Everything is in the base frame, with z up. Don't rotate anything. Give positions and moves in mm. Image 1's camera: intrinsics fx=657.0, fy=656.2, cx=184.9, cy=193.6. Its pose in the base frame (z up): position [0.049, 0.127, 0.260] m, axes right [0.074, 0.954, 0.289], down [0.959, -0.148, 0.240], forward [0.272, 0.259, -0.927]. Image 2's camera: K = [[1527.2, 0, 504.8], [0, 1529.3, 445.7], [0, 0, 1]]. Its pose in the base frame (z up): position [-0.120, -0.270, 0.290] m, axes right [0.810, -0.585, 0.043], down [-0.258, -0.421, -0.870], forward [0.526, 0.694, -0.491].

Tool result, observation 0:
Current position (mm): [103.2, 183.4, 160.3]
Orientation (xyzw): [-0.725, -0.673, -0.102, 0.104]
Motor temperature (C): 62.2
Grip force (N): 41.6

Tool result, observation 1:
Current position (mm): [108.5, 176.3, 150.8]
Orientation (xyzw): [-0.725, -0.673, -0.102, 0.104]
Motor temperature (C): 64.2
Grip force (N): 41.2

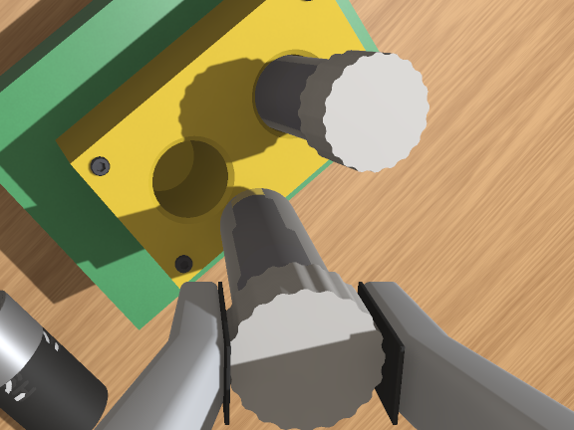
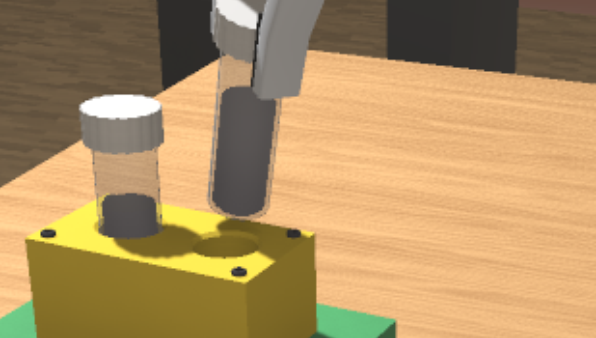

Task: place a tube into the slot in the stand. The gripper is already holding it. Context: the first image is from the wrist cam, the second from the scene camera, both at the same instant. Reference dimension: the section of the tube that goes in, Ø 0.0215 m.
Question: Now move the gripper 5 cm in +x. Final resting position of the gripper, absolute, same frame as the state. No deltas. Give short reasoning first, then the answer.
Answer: Now at [108.5, 176.3, 150.8]
Move by [50.0, 0.0, 0.0]
x: 108.5 + 50.0 = 158.5
y: 176.3 + 0.0 = 176.3
z: 150.8 + 0.0 = 150.8
Answer: [158.5, 176.3, 150.8]

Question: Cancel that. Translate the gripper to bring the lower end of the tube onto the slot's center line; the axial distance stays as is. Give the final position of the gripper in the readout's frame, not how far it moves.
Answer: [95.0, 160.0, 150.8]
